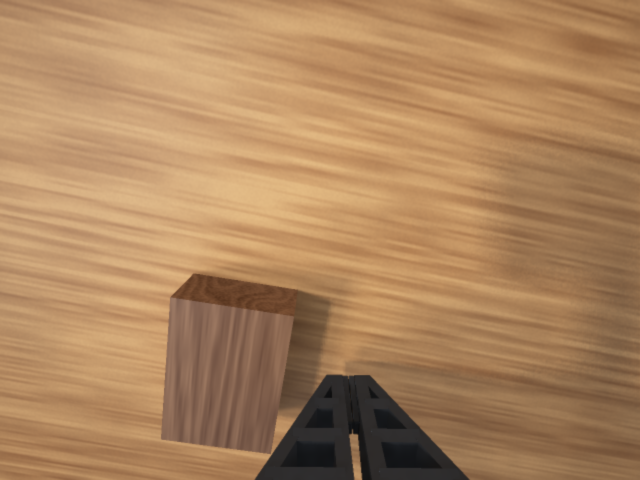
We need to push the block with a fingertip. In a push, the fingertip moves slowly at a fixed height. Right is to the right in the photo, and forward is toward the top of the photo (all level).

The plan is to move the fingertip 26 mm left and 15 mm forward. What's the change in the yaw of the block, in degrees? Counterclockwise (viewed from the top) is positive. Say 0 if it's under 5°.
25
